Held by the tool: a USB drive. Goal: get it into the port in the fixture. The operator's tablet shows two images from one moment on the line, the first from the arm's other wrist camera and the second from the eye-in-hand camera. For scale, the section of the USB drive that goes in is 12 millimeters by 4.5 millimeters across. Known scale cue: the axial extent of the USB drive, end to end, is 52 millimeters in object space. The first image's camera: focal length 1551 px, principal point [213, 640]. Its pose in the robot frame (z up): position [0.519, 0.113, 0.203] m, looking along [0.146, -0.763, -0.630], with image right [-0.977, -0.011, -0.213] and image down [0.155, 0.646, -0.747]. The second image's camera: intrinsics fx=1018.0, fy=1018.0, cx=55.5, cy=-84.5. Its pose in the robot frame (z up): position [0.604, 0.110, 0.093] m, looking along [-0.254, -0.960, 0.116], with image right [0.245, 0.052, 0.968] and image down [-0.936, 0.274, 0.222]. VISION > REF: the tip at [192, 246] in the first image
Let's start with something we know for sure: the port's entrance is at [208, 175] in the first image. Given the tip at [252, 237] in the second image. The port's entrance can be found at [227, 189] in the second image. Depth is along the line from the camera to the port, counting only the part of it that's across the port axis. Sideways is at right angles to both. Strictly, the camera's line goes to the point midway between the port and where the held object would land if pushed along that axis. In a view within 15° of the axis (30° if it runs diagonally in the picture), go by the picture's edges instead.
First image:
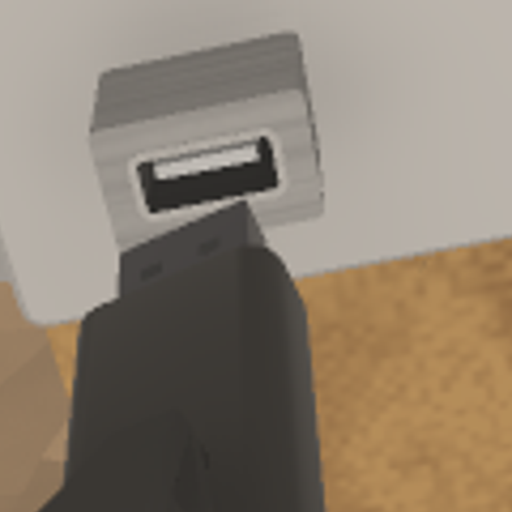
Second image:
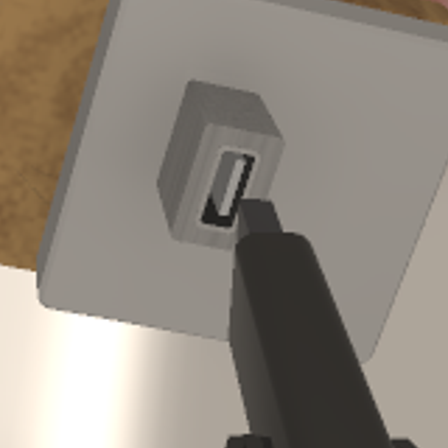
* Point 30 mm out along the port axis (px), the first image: [202, 336]
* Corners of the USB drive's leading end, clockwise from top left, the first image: [118, 252], [245, 196], [267, 240], [142, 293]
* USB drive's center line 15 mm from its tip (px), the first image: [192, 342]
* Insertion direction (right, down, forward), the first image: [0.01, -0.65, 0.76]
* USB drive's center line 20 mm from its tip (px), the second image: [282, 334]
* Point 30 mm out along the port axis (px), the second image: [280, 320]
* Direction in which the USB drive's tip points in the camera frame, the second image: [0.01, -0.26, 0.96]
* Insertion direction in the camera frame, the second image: [-0.05, -0.27, 0.96]
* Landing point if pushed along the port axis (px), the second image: [230, 183]
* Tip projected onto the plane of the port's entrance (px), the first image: [195, 177]
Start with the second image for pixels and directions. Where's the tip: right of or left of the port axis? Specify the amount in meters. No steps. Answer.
0.0007 m right
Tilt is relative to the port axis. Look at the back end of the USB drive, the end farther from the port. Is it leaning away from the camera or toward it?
Toward it
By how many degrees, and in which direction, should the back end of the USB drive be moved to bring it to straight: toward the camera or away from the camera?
2°, away from the camera
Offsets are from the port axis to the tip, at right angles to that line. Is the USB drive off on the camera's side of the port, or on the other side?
the camera's side
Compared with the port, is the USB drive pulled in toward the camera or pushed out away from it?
Pulled in
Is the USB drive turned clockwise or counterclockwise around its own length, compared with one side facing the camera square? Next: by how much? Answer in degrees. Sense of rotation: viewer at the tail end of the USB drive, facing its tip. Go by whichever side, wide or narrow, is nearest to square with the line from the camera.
19° clockwise
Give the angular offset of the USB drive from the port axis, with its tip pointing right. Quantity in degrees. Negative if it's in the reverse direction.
+3
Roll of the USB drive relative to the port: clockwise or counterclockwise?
Counterclockwise
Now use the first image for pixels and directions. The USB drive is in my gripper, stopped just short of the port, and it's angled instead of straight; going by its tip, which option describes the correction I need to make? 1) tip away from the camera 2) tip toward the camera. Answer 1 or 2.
1
